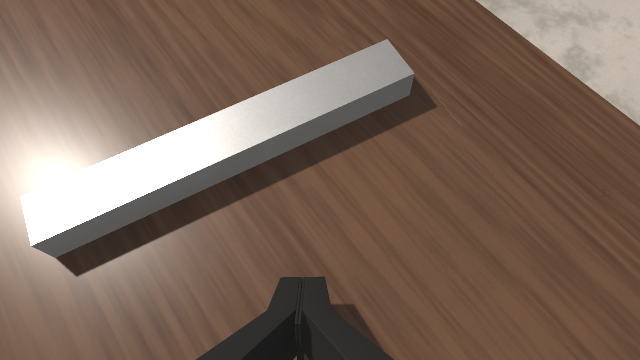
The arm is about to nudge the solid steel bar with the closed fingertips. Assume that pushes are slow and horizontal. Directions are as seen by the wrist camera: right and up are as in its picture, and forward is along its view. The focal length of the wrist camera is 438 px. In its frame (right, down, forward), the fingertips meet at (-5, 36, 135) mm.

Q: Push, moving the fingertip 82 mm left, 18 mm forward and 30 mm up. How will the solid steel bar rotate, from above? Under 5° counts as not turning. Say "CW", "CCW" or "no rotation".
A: CW
